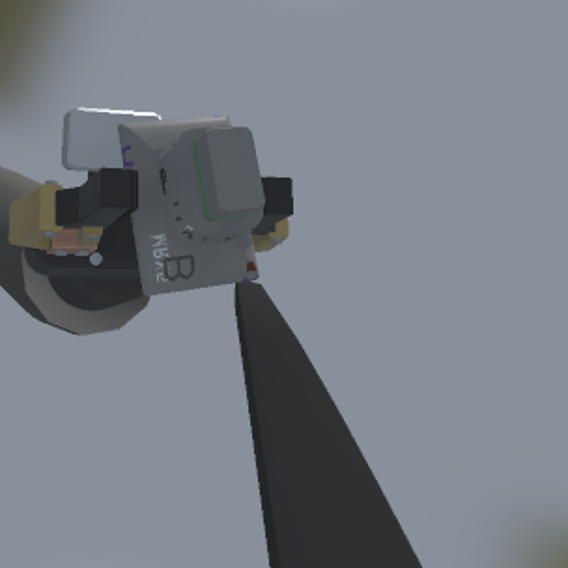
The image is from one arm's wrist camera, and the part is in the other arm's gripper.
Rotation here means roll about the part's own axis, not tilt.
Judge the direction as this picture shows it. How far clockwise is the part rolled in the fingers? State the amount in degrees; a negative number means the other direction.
-9
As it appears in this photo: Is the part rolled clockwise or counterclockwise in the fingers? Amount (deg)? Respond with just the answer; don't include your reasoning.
counterclockwise, 9 deg
